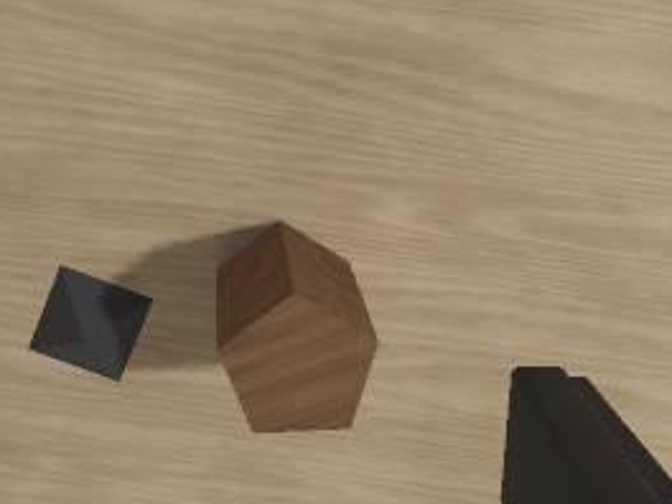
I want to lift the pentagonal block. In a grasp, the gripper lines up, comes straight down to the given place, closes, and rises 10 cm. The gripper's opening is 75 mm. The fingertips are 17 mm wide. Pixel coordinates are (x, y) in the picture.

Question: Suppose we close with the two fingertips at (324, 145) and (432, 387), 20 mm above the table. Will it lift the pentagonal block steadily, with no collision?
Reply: No
